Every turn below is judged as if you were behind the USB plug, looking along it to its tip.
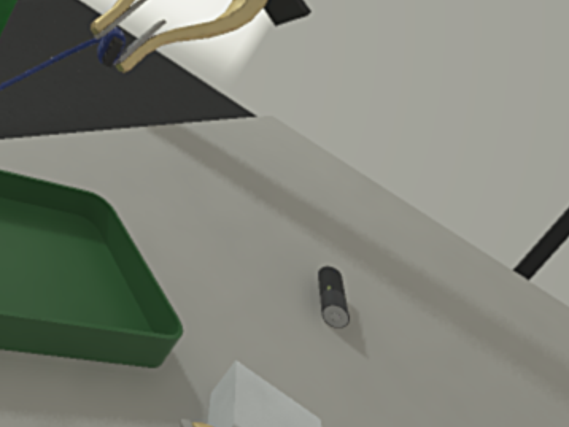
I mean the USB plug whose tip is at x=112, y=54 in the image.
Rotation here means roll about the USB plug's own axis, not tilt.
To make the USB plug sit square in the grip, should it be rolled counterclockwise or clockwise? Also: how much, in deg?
30° counterclockwise
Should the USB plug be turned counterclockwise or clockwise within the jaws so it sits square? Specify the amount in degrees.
30° counterclockwise
